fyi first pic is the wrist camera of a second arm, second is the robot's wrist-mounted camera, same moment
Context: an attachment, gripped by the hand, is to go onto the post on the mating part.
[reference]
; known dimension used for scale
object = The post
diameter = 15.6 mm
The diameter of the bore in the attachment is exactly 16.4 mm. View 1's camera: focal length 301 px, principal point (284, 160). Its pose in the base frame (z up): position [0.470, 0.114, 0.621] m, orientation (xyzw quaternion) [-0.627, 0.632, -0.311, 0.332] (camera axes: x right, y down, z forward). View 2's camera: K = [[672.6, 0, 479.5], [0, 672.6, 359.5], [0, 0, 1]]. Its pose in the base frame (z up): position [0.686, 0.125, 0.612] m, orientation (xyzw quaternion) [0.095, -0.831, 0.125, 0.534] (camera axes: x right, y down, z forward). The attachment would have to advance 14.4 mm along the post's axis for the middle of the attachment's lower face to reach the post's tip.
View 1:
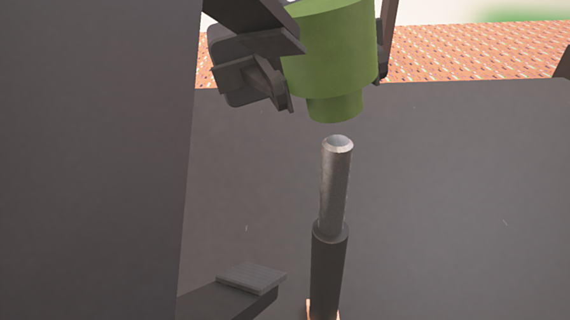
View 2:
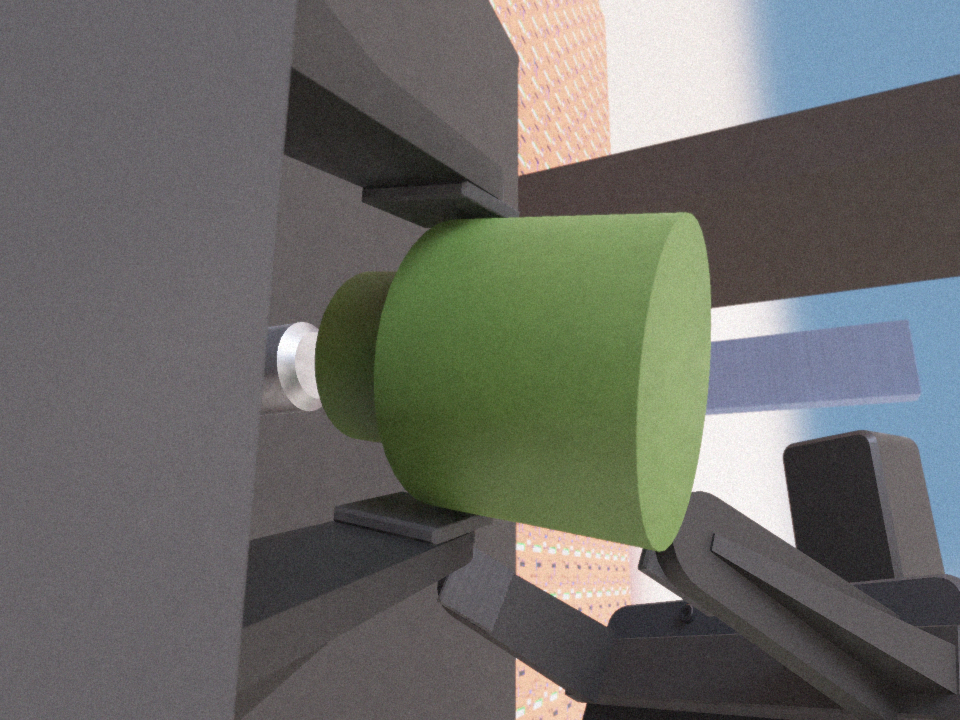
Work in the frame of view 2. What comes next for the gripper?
Swing the attachment's tail end 10° up in the image and 5° away from the camera, pivoting on its leading end. Shift the attachment 0.52 cm away from the camera. Then guide it straight on.
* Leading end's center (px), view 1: (335, 110)
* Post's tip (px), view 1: (337, 140)
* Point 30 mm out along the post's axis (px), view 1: (342, 82)
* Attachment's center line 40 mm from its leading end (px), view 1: (323, 23)
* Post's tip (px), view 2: (316, 365)
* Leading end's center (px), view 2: (370, 355)
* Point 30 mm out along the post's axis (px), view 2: (474, 345)
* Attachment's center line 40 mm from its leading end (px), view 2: (620, 377)
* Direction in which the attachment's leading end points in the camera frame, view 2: [-0.88, -0.07, 0.47]
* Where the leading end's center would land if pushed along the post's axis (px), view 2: (297, 365)
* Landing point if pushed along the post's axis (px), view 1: (333, 135)
